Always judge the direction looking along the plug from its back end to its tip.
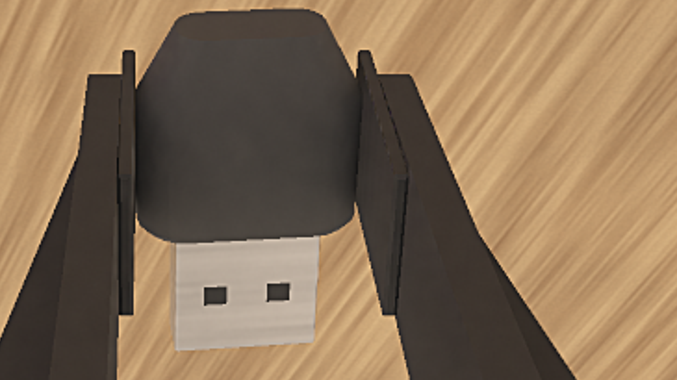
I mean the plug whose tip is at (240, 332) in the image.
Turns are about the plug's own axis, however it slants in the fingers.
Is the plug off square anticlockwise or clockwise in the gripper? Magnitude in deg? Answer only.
Anticlockwise, 6 deg
